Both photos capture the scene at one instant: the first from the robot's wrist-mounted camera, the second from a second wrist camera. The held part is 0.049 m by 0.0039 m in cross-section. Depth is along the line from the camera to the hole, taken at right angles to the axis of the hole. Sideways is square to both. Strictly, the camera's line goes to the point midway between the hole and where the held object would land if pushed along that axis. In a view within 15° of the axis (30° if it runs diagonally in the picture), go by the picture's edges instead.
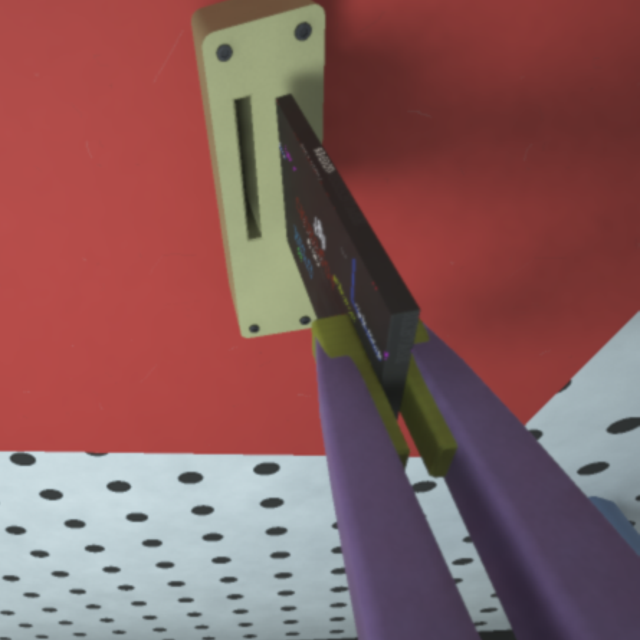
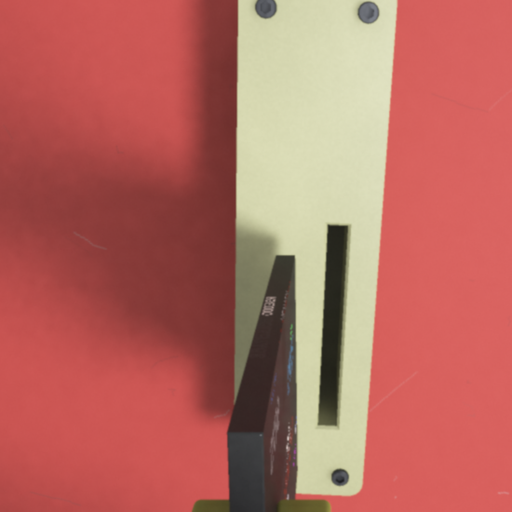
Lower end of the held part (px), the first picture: x=288, y=175
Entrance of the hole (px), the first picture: x=249, y=176
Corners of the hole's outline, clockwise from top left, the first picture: x=234, y=100, x=251, y=96, x=262, y=238, x=249, y=240
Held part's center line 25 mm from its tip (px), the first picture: x=312, y=229
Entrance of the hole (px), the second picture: x=332, y=331
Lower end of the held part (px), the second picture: x=287, y=366
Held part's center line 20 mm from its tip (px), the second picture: x=281, y=409
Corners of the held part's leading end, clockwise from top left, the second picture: x=276, y=254, x=295, y=254, x=297, y=470, x=279, y=470
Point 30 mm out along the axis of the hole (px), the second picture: x=331, y=400
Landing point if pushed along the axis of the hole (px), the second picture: x=290, y=343
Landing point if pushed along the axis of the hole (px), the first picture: x=279, y=159
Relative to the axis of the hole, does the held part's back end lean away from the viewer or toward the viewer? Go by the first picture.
Away
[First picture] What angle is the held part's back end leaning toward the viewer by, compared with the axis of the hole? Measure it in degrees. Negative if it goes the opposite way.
-4
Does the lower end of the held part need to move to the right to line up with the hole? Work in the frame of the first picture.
No
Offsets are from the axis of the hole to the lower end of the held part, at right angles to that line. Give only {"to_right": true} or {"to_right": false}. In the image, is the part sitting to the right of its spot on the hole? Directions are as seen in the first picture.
{"to_right": true}
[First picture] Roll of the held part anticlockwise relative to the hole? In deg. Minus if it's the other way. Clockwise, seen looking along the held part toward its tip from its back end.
3
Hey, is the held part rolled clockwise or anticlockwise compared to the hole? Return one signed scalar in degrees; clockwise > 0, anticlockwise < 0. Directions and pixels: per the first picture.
-3
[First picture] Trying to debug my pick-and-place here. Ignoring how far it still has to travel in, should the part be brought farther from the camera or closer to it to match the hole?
Farther
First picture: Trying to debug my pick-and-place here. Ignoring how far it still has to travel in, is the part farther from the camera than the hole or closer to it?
Closer
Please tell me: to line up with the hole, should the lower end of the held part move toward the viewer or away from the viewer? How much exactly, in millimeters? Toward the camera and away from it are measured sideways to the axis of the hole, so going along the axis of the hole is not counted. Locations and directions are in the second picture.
Toward, 3.9 mm
